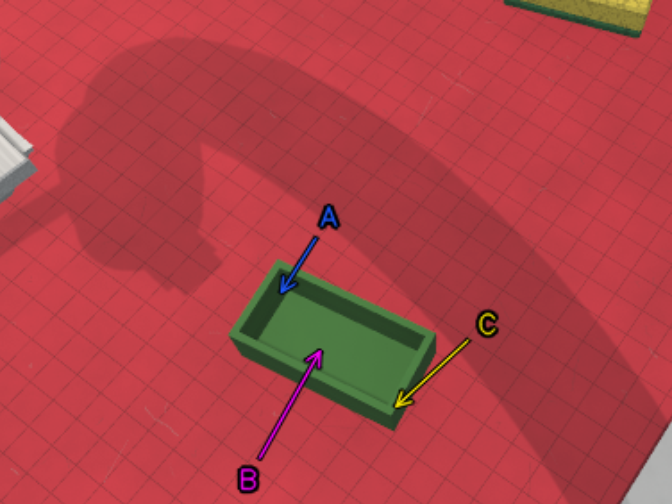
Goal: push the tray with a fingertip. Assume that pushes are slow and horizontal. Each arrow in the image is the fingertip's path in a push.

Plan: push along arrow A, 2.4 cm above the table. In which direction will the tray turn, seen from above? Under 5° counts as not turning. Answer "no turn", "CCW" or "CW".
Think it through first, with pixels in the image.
The push goes from (315, 238) to (281, 292).
In the image, it goes mostly down.
The center of mass is at (336, 347). Projected to the push's height, it's at (333, 339).
The push's line passes left of the center of mass.
Pushing down, left of the center of mass, turns it counterclockwise.
Answer: CCW
